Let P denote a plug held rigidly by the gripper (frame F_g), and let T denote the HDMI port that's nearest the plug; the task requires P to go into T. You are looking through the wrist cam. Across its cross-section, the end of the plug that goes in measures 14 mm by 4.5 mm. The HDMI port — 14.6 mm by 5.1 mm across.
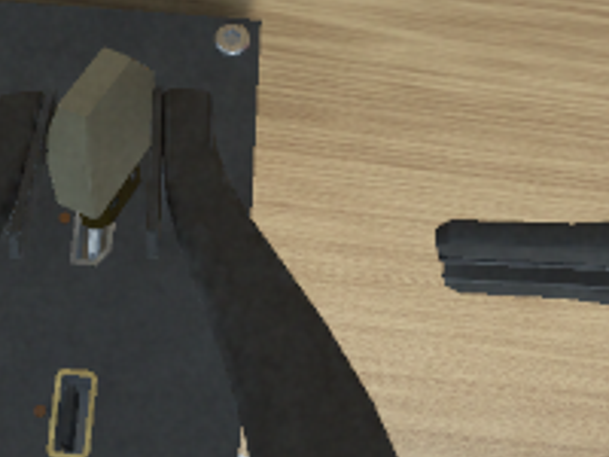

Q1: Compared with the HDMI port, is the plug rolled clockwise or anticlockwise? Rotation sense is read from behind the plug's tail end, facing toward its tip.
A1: clockwise
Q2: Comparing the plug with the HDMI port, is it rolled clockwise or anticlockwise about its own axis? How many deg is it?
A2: 24° clockwise
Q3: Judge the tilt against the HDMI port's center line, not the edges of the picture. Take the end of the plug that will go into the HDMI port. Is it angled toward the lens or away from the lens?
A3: Toward the lens
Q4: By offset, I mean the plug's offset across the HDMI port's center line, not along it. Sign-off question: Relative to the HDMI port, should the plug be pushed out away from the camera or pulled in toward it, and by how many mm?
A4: Out away from the camera, 1.3 mm
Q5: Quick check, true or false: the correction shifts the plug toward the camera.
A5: False
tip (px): (115, 199)
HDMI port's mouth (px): (94, 220)
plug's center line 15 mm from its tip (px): (105, 143)
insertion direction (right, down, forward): [-0.01, 0.41, 0.91]
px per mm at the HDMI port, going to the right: 5.6
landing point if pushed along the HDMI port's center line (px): (118, 223)
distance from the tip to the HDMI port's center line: 4.3 mm
